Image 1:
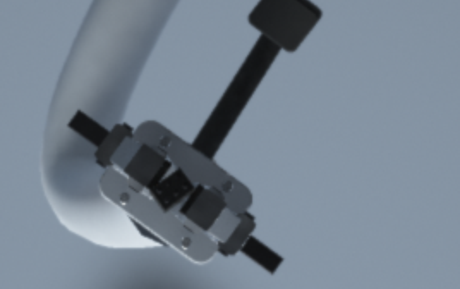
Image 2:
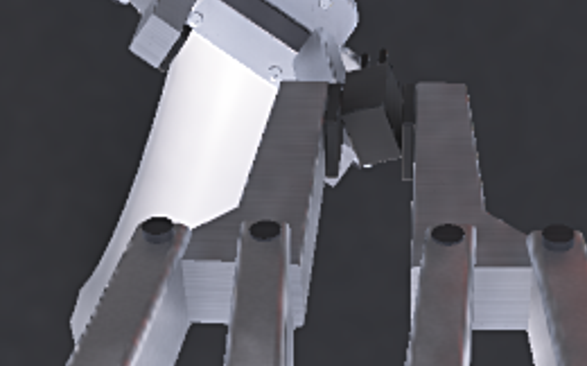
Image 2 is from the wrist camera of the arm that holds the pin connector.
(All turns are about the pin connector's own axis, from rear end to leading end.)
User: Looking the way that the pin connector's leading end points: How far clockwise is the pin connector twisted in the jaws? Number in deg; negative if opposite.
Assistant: -17
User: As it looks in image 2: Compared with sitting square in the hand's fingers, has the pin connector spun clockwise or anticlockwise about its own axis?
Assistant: Anticlockwise
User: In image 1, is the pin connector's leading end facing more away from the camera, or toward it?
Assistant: Toward
